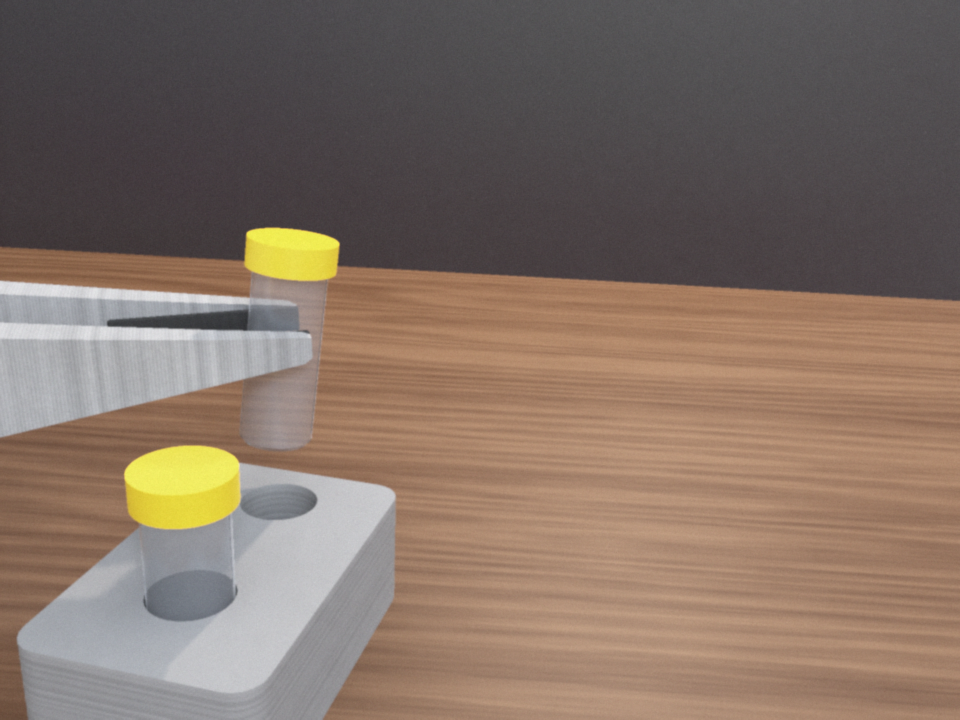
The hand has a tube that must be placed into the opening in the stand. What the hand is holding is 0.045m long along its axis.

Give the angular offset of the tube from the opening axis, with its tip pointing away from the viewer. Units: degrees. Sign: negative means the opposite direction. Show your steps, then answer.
Tip at [275, 438]
30 mm back along its center line: [287, 308]
If it were straight, that would be at [271, 309]
The difference has a component of 0.8 px away from the viewer
At about 1.4 px/mm, that's 0.8 / 1.4 = 0.6 mm
Its top leans asin(0.6 / 30) = 1° that way, so its tip points toward the viewer
Final answer: -1
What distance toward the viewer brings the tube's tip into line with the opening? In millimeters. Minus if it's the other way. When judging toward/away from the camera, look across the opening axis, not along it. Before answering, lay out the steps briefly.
Tip at [275, 438], opening at [279, 501]
Gap along the axis ≈ 10.6 mm
Pushed straight in, it lands at [276, 480]
Its miss has a component of 20.5 px away from the viewer
Scale that way ≈ 2.11 px/mm
Offset = 20.5 / 2.11 = 9.7 mm
Final answer: 9.7
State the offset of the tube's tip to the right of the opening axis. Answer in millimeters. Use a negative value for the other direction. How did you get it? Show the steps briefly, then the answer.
Tip at [275, 438], opening at [279, 501]
Gap along the axis ≈ 10.6 mm
Pushed straight in, it lands at [276, 480]
Its miss has a component of 1.6 px to the left
Scale that way ≈ 4.62 px/mm
Offset = 1.6 / 4.62 = 0.3 mm
Final answer: -0.3
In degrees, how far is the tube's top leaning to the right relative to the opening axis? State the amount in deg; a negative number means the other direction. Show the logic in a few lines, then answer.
Tip at [275, 438]
30 mm back along its center line: [287, 308]
If it were straight, that would be at [271, 309]
The difference has a component of 15.6 px to the right
At about 4.81 px/mm, that's 15.6 / 4.81 = 3.2 mm
Its top leans asin(3.2 / 30) = 6° that way, so its tip points to the left
Final answer: 6
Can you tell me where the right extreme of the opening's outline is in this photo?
[317, 499]
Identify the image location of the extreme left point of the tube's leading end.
[242, 436]
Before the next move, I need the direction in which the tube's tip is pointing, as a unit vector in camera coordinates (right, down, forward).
[-0.15, 0.94, 0.30]
